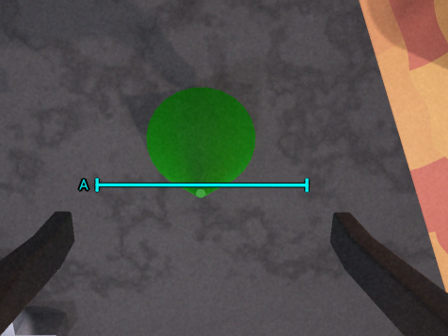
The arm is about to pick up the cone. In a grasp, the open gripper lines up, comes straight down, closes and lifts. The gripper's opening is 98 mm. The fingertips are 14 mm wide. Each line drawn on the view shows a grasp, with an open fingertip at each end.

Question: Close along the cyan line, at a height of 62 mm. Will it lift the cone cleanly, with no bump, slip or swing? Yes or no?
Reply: Yes
